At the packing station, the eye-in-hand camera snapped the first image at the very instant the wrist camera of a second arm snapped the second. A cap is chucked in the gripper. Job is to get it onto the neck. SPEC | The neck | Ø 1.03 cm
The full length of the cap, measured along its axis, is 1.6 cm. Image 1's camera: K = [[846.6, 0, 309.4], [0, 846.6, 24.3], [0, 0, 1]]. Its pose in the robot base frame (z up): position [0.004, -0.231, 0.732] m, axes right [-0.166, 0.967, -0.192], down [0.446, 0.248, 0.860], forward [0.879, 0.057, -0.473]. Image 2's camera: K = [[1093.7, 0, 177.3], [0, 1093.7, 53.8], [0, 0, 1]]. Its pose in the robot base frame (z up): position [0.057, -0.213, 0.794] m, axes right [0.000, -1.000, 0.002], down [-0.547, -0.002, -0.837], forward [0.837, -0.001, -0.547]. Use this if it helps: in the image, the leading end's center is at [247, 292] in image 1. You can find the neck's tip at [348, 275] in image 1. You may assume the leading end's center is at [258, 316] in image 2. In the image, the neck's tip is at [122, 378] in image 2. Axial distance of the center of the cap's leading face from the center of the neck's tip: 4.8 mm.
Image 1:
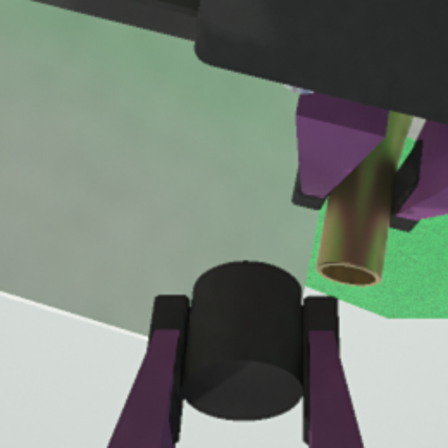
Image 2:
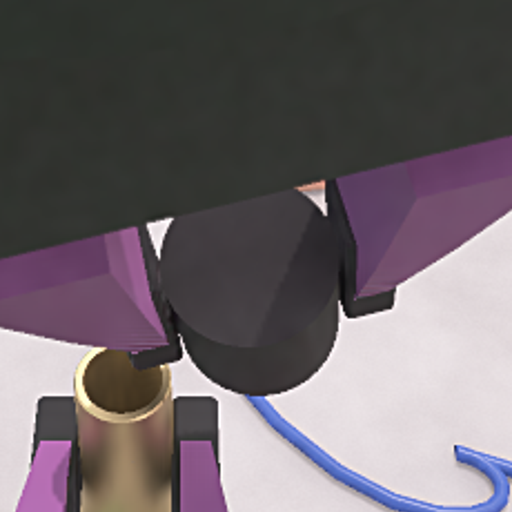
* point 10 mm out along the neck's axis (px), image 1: [338, 342]
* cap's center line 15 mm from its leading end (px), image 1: [242, 386]
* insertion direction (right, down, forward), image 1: [0.17, -0.82, 0.55]
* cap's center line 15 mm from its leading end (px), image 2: [249, 262]
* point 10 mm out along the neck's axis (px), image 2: [119, 317]
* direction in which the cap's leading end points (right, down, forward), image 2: [0.12, 0.54, 0.83]
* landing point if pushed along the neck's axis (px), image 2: [256, 344]
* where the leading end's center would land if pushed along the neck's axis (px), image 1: [254, 261]
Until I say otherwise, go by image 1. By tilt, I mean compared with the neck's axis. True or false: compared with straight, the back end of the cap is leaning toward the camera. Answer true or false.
true
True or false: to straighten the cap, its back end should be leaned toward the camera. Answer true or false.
false
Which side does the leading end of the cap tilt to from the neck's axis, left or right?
left
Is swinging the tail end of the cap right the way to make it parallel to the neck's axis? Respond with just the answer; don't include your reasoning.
no
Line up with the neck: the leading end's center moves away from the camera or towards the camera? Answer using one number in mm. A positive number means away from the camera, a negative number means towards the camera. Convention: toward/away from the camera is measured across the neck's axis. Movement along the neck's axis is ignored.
-3
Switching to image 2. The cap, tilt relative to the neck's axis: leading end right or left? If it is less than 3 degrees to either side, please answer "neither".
right
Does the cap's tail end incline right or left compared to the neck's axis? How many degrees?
left, 6 degrees
